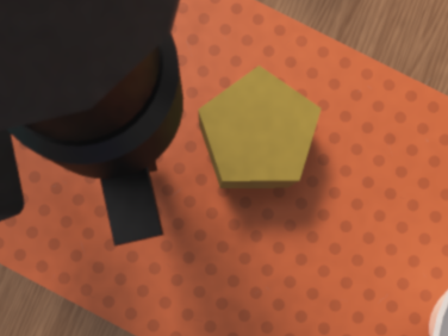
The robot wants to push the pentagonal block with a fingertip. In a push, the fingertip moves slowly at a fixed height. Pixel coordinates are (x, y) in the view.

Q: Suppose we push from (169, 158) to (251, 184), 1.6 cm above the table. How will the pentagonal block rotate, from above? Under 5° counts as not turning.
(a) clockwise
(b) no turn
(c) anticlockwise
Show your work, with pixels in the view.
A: In the view, it goes mostly right.
The center of mass is at (256, 135).
The push's line passes below the center of mass.
Pushing right, below the center of mass, turns it counterclockwise.
Answer: c
